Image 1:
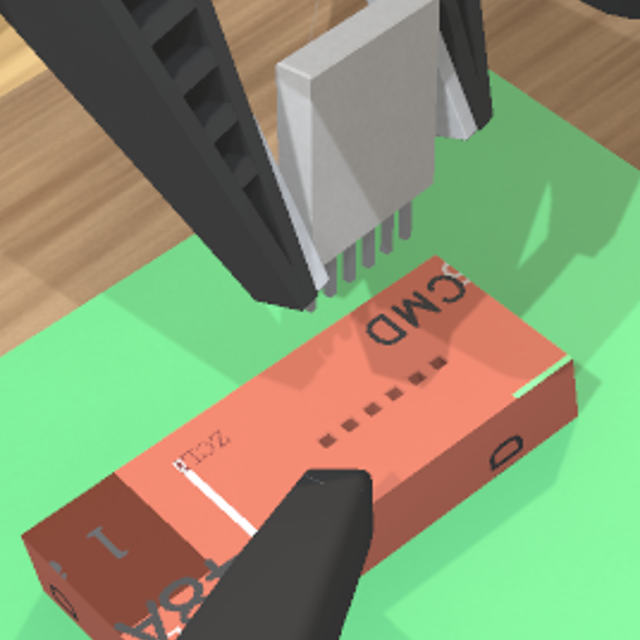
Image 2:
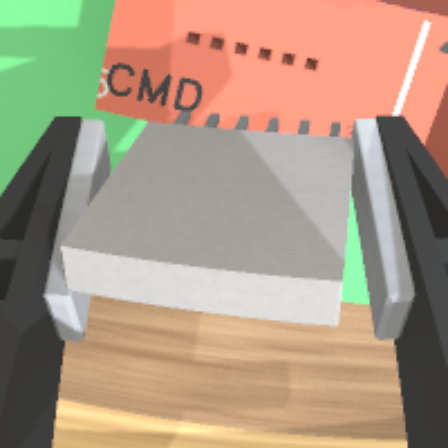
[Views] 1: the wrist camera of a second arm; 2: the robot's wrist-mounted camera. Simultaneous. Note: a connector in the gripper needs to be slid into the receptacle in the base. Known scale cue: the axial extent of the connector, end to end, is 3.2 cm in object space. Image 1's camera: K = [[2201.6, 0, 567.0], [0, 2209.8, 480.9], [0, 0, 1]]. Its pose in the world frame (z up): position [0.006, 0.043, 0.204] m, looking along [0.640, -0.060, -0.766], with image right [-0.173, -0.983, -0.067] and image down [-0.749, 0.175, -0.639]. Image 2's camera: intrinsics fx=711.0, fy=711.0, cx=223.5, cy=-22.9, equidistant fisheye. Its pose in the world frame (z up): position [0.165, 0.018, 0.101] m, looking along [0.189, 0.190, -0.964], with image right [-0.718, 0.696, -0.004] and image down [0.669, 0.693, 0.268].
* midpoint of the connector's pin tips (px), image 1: (358, 272)
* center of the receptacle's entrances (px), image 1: (383, 400)
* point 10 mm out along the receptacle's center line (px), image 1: (372, 343)
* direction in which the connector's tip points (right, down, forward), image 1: [-0.07, 0.74, 0.67]
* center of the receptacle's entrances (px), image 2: (253, 52)
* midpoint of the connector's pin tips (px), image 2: (259, 120)
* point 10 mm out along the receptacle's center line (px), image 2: (255, 80)
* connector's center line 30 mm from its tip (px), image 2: (200, 279)
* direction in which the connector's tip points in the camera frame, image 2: [0.20, -0.23, 0.95]
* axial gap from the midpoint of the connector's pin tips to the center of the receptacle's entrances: 21.8 mm
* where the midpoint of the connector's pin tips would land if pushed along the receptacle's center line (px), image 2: (253, 51)
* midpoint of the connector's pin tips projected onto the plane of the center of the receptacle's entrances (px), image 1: (383, 400)

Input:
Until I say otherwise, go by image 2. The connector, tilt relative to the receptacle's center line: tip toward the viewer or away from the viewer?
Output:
away

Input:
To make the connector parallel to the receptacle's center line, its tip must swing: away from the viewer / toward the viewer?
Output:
toward

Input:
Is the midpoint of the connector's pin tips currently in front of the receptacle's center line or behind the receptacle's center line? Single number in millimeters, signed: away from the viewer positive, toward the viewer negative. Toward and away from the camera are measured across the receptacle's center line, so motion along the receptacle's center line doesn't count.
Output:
-0.1

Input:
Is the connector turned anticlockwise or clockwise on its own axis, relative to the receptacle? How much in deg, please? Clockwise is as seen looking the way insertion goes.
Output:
anticlockwise, 13.7°

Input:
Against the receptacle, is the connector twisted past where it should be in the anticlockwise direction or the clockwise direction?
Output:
anticlockwise

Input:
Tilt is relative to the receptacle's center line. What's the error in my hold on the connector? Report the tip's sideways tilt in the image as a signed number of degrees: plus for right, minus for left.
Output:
11.0°

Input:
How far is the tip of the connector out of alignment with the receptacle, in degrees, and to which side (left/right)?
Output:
11.0 degrees, right

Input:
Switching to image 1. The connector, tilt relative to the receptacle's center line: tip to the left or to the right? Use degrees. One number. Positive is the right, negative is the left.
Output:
-9.2

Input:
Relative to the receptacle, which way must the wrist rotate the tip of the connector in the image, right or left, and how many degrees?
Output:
Right, 9.2 degrees
